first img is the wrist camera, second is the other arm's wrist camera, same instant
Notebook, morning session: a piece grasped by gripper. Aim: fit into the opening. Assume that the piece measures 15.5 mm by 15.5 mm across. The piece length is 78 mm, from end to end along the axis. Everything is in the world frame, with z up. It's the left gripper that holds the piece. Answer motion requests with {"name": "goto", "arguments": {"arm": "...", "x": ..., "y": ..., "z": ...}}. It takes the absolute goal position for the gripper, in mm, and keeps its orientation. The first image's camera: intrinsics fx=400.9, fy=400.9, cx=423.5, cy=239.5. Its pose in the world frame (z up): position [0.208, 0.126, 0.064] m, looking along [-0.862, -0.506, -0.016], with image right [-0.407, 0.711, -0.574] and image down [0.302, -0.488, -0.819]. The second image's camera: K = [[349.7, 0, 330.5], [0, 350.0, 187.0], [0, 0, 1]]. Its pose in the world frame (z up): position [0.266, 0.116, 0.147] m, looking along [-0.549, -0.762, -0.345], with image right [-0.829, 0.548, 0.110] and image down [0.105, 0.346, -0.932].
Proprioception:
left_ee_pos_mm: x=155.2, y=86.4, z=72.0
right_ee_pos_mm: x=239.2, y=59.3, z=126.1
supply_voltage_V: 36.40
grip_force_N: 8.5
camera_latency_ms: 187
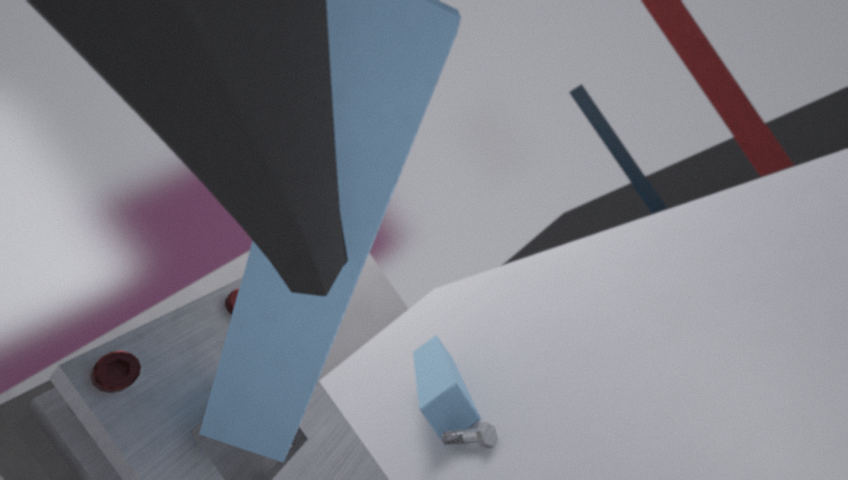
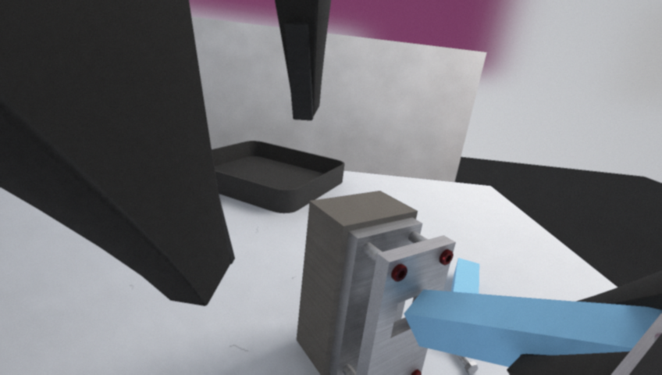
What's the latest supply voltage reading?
36.40 V
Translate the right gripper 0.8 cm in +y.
{"name": "goto", "arguments": {"arm": "right", "x": 239.2, "y": 67.3, "z": 126.1}}
